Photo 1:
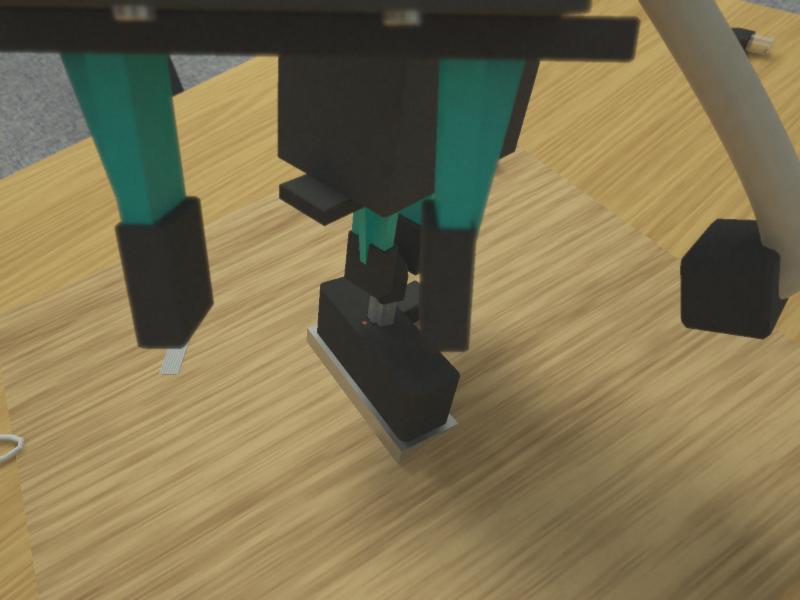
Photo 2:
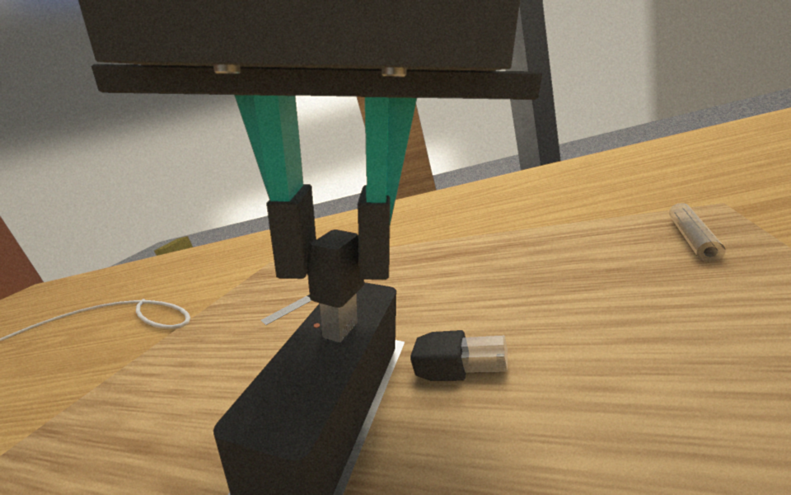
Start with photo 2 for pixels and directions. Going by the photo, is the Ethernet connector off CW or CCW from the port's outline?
It's off 7° CW.
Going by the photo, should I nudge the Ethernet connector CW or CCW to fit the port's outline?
Nudge it 7° CCW.
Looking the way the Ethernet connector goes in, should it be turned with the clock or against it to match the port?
Against it
